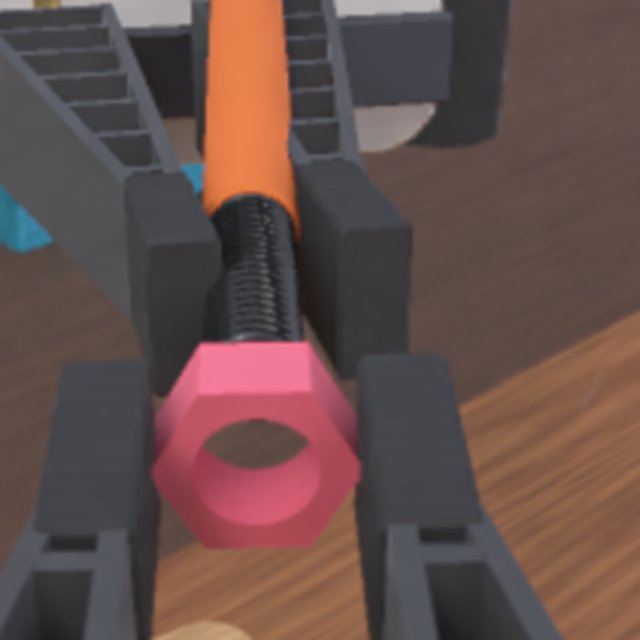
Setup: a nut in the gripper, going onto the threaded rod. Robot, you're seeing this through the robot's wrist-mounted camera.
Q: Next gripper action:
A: It's lined up and straight, so slide it straight on.
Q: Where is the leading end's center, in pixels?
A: (255, 419)
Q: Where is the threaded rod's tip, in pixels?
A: (254, 380)
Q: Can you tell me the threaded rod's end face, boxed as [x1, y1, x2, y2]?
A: [203, 335, 305, 422]
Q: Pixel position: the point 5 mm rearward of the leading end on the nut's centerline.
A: (256, 450)
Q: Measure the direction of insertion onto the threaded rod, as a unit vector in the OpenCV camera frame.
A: [-0.01, -0.58, 0.82]
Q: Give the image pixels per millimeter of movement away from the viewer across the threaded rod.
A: 9.2
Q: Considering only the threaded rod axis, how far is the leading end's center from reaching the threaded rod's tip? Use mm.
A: 7.1 mm
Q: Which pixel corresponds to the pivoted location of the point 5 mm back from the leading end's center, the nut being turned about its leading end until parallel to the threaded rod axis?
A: (256, 450)
